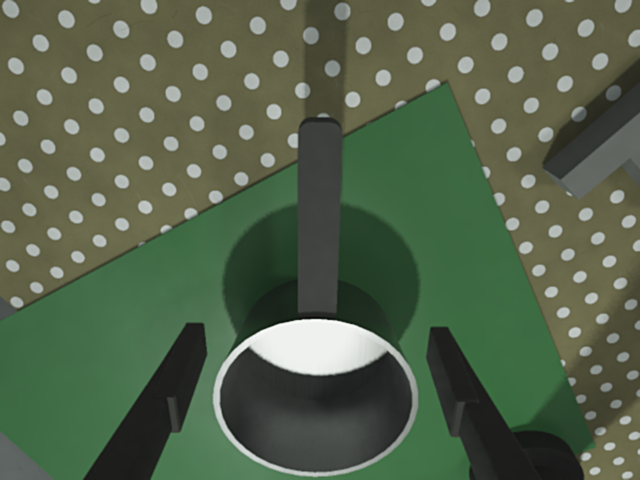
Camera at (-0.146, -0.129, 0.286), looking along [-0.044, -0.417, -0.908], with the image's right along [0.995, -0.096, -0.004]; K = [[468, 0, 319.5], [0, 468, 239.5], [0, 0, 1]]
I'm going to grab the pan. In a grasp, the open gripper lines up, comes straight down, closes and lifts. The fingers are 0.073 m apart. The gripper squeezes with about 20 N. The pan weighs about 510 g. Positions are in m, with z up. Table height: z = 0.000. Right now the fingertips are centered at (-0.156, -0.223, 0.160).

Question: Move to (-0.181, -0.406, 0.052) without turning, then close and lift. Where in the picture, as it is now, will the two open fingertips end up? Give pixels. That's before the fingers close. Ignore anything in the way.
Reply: (257, 460) and (361, 461)

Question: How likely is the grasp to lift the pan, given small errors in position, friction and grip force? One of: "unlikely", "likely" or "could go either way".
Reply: unlikely

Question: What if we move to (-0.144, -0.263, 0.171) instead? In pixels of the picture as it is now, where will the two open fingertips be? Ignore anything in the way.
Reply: (255, 450) and (468, 453)

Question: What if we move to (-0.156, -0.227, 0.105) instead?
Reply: (236, 269) and (402, 272)

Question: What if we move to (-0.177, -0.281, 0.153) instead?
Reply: (188, 450) and (372, 452)

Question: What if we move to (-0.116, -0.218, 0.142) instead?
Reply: (327, 287) and (532, 291)

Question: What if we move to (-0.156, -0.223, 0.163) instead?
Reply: (204, 344) and (429, 348)

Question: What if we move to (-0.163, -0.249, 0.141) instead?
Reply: (212, 366) and (399, 369)
